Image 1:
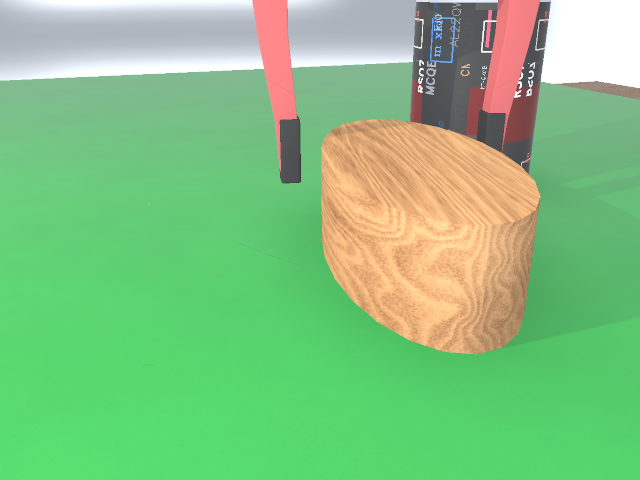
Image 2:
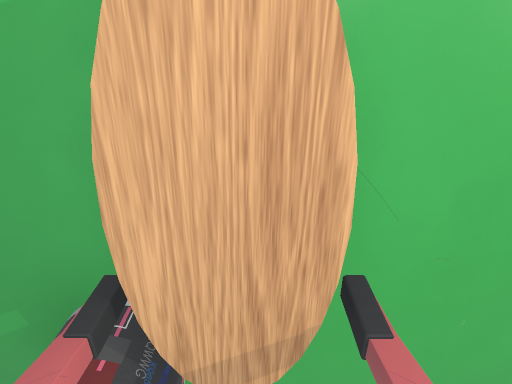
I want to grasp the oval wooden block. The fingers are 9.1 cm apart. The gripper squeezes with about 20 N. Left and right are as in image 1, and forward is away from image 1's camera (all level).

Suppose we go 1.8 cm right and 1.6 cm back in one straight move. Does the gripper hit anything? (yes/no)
yes
